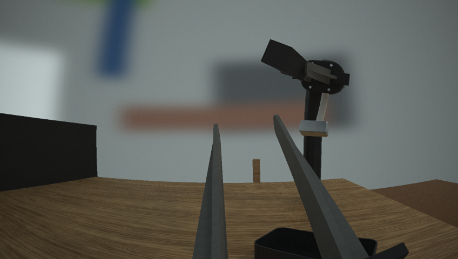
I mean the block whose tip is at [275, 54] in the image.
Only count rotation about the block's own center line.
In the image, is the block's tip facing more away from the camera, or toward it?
toward
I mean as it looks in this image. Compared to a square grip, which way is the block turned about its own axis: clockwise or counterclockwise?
clockwise
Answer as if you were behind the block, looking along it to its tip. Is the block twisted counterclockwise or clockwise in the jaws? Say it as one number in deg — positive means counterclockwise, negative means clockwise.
18
